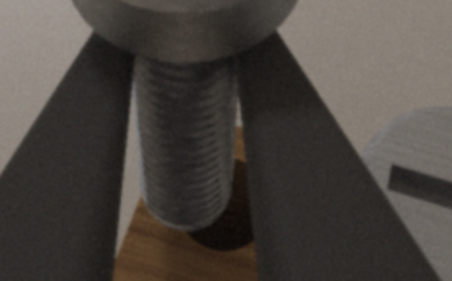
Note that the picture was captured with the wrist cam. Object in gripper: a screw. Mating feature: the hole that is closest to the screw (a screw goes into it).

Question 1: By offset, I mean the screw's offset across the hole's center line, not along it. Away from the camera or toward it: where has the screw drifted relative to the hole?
Away from it
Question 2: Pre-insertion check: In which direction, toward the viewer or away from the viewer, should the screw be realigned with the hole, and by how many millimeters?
Toward the viewer, 0.8 mm
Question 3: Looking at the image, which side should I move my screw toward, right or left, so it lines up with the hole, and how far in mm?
Right, 8.1 mm
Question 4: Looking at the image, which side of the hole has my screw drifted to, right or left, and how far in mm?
Left, 8.1 mm
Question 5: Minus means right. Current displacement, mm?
8.1 mm
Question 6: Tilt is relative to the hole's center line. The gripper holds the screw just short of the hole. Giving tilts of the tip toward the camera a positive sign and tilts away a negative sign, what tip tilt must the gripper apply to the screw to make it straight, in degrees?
-3°
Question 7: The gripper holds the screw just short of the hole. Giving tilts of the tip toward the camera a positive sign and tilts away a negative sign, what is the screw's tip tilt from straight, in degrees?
+3°
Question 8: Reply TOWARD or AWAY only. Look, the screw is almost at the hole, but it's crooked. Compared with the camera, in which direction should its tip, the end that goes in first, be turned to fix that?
AWAY
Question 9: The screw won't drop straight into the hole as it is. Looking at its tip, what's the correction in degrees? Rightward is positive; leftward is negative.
+3°
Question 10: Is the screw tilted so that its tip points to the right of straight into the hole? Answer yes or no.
no
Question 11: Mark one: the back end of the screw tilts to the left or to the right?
right
